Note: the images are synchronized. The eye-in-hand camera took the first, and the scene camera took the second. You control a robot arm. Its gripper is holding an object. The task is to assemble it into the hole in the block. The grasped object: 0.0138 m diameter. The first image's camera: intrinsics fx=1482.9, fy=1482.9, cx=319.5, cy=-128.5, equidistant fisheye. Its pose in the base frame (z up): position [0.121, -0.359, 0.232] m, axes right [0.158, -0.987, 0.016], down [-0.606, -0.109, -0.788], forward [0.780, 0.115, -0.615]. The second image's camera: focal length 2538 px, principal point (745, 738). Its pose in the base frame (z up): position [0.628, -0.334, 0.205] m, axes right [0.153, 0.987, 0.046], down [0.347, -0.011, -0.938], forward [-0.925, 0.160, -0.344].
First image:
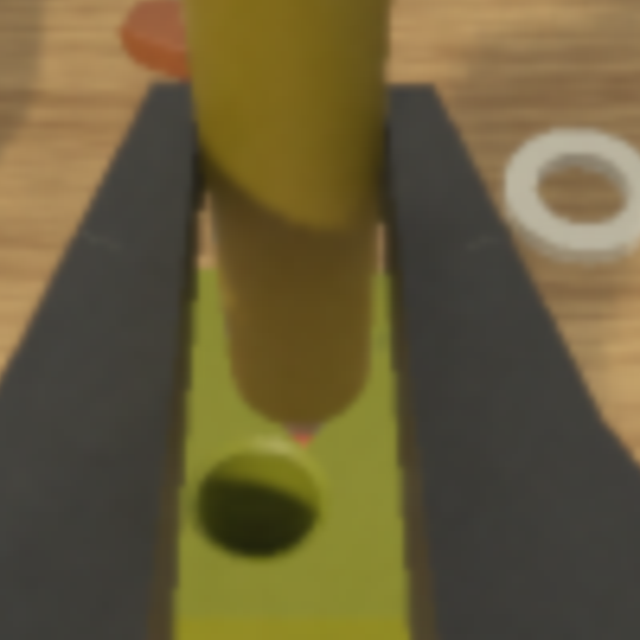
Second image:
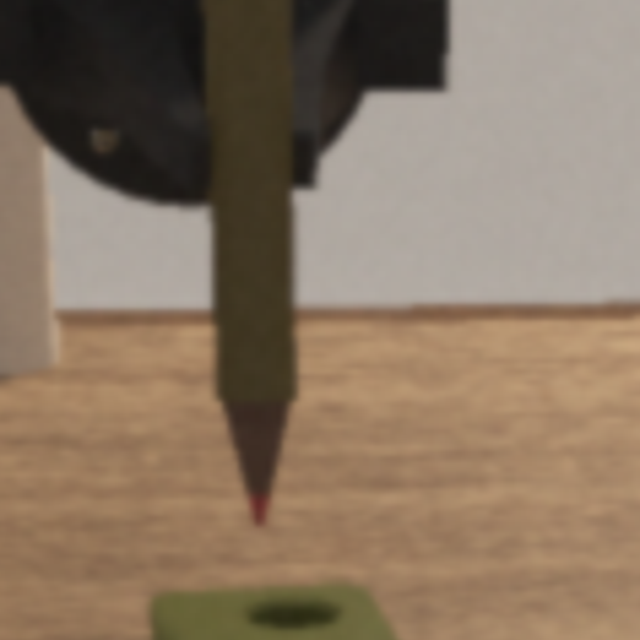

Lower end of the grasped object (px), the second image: (259, 526)
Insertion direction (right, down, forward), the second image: [-0.05, 0.94, 0.34]
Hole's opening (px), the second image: (292, 613)
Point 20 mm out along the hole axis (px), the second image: (290, 500)
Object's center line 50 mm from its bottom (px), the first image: (295, 222)
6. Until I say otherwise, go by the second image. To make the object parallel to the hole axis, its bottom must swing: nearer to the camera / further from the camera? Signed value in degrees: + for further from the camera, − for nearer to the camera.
9
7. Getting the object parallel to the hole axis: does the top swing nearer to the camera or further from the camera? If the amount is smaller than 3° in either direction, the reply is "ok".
Nearer
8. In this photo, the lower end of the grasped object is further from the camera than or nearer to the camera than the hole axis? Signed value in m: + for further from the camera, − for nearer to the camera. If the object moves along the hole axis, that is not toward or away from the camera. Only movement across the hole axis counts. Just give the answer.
-0.0002
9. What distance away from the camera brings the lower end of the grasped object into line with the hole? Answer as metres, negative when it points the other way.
0.0002
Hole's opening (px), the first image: (258, 498)
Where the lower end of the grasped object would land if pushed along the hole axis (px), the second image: (261, 613)
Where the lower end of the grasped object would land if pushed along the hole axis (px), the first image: (302, 502)
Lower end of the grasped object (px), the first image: (303, 438)
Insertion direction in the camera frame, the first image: [-0.02, 0.79, 0.62]
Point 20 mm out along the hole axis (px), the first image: (254, 413)
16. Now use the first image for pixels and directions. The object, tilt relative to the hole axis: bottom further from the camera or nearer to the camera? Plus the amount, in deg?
Further, 9°
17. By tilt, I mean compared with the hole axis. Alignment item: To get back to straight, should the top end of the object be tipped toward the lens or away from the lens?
The top end should be tipped 9° away from the lens.
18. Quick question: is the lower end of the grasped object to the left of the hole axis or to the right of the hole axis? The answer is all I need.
Right
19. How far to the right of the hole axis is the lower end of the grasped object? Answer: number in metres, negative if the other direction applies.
0.0052
